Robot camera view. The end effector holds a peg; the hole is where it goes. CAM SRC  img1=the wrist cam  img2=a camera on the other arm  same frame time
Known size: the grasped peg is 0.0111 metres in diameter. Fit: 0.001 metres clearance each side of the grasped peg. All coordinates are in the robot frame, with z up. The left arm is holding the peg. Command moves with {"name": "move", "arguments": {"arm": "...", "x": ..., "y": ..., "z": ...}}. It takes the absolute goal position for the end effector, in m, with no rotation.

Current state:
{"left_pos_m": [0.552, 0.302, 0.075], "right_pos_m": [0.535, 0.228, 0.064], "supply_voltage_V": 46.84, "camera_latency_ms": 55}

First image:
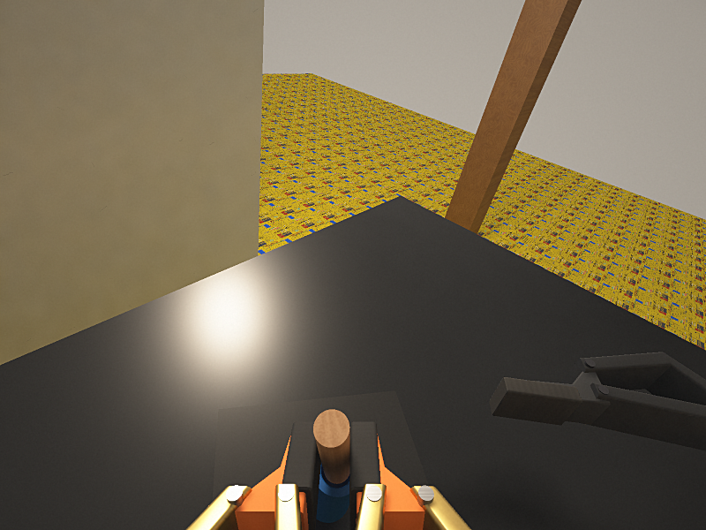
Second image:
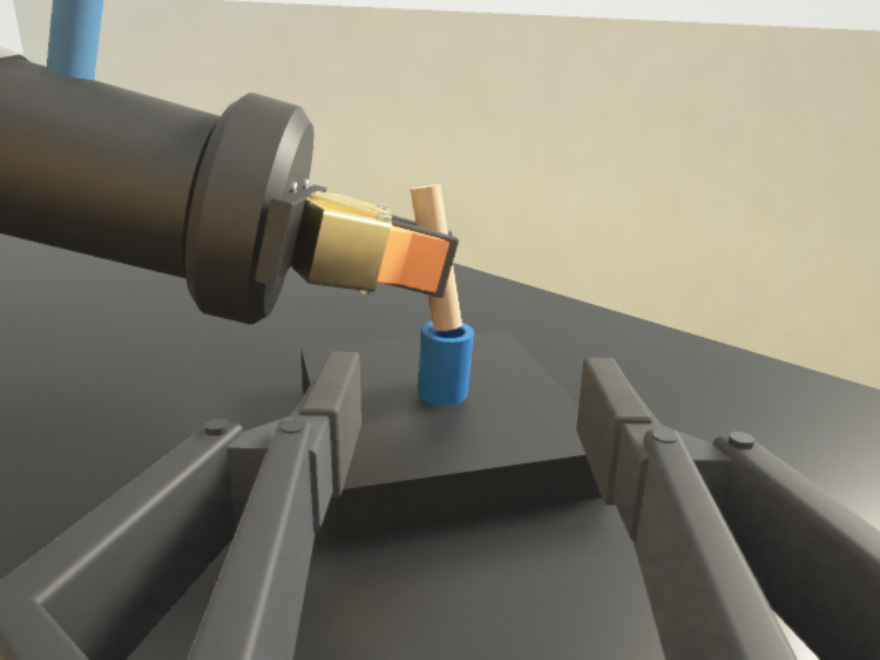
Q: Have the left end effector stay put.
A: {"name": "move", "arguments": {"arm": "left", "x": 0.552, "y": 0.302, "z": 0.075}}
